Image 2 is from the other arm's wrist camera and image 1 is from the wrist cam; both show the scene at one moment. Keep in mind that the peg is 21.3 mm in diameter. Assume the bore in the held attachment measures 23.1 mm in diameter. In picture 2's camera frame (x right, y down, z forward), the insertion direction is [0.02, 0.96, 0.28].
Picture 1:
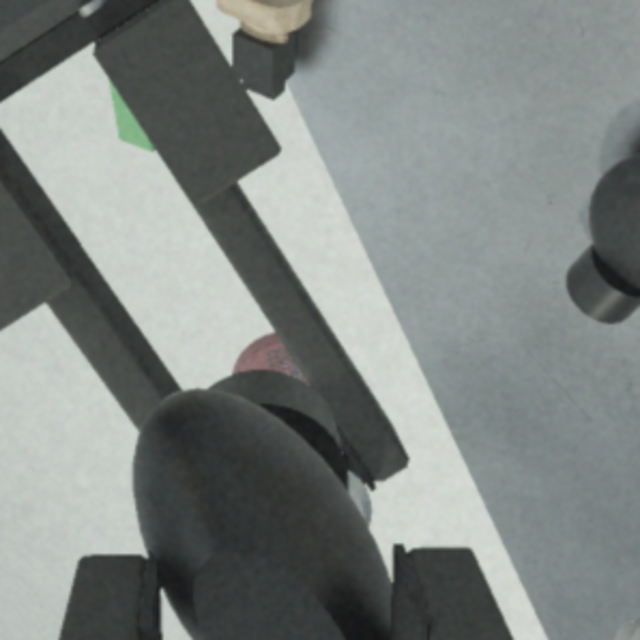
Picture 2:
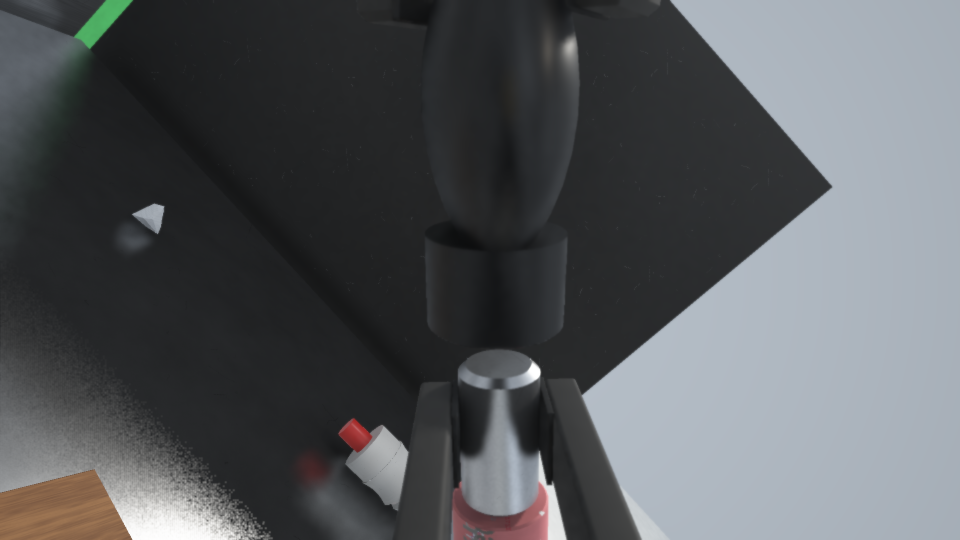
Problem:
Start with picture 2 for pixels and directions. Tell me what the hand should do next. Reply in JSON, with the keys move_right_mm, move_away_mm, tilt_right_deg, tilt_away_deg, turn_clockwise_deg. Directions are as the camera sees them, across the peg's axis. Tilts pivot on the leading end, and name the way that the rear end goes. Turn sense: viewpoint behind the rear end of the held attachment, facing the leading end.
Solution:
{"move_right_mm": 0.7, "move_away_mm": 28.2, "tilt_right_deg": -1, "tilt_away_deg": 2, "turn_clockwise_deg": 0}
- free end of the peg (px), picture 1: [319, 518]
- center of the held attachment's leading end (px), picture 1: [259, 444]
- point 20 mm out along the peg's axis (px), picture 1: [332, 566]
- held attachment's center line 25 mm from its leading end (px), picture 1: [264, 503]
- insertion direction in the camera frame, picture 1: [-0.08, -0.27, 0.96]
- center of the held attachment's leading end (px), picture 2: [495, 320]
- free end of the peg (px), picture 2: [498, 363]
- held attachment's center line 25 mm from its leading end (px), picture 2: [496, 196]
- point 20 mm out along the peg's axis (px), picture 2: [497, 289]
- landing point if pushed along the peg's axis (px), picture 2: [496, 420]
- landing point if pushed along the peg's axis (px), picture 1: [251, 399]
